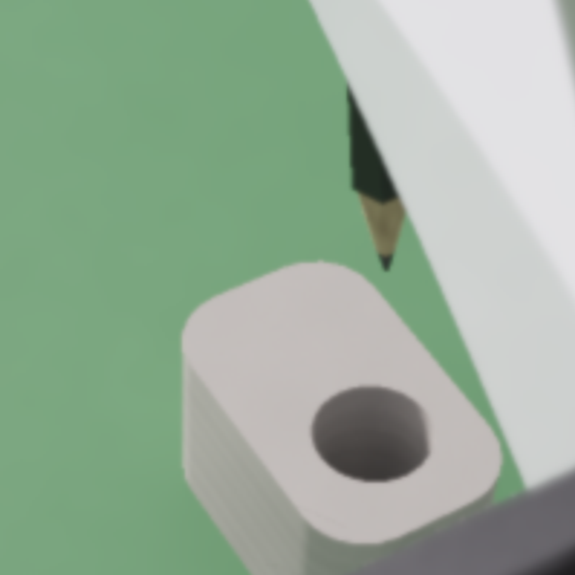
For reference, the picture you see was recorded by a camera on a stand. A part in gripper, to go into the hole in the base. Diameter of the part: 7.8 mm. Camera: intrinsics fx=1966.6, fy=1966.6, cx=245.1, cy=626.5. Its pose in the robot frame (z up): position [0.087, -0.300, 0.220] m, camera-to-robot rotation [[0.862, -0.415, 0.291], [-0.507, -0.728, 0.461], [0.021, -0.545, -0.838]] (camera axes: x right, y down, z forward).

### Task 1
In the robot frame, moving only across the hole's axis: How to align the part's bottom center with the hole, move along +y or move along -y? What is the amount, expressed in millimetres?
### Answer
-y, 0.3 mm
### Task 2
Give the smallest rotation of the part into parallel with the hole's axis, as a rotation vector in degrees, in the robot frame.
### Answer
[-4, 9, 0]
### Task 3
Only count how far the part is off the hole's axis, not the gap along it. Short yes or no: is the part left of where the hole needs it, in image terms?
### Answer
Yes
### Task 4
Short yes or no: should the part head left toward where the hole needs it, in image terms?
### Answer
No
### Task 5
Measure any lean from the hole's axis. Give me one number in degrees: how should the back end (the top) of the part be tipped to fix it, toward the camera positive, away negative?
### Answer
-9°
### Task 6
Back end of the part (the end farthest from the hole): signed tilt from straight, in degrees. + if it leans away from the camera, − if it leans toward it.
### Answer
-9°
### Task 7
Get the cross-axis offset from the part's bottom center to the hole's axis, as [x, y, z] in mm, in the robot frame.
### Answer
[0.6, -0.3, 0.0]
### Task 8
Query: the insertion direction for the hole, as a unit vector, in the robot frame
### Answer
[0.00, 0.00, -1.00]
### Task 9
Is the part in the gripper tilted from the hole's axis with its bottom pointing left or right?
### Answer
right
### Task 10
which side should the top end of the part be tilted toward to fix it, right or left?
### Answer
right
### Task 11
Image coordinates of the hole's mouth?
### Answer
(372, 433)
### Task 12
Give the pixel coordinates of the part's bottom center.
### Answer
(386, 268)
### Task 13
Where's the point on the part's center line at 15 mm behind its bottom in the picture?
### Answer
(384, 186)
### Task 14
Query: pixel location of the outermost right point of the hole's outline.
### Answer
(434, 440)
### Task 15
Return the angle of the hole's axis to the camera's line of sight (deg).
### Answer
39°
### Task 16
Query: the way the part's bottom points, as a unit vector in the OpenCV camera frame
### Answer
[0.08, 0.42, 0.91]
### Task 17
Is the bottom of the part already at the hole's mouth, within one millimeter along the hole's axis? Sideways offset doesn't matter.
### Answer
no
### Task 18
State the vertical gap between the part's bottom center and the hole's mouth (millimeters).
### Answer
29.6 mm
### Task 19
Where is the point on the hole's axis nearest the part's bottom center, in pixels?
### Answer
(392, 268)
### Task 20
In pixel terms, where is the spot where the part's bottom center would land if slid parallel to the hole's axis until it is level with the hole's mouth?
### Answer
(367, 433)
